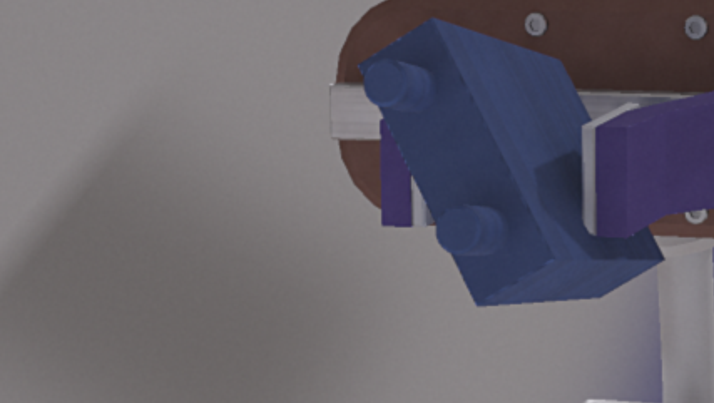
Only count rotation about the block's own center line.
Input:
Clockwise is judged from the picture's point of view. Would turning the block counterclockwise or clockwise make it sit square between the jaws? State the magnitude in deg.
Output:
clockwise, 32 deg
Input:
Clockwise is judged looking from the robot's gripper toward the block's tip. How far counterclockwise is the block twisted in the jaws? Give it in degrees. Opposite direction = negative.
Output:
-32
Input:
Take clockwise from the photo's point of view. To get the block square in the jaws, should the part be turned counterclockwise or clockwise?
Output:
clockwise
